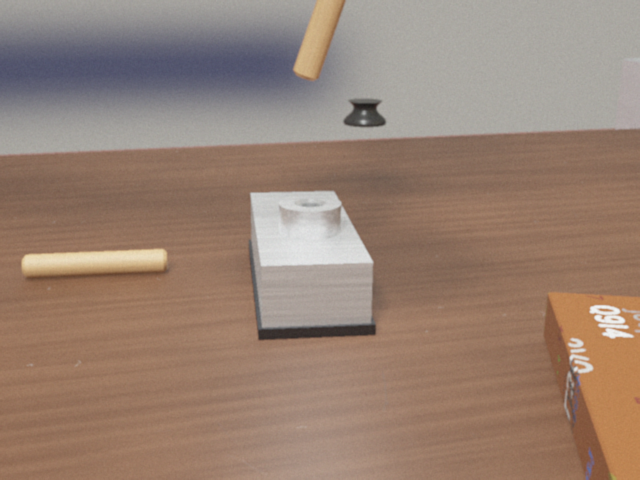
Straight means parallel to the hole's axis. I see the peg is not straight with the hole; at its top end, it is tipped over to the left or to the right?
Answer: It is tipped to the right.

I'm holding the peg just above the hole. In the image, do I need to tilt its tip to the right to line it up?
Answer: Yes

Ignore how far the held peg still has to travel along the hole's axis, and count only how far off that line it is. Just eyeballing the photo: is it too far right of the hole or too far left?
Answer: It's too far left.

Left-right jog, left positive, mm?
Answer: -2 mm
